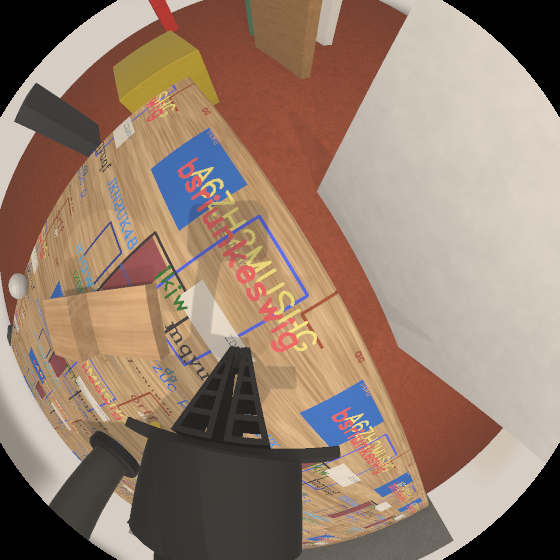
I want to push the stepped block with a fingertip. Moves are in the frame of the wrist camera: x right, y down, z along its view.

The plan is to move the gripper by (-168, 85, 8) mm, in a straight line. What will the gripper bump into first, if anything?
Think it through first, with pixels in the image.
Path of the gripper's tip: (241, 350) to (101, 399)
Height above the table: 11 mm to 11 mm
Nothing is in the way.
Answer: Nothing

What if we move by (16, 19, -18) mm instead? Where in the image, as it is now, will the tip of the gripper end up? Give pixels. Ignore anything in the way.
(265, 393)
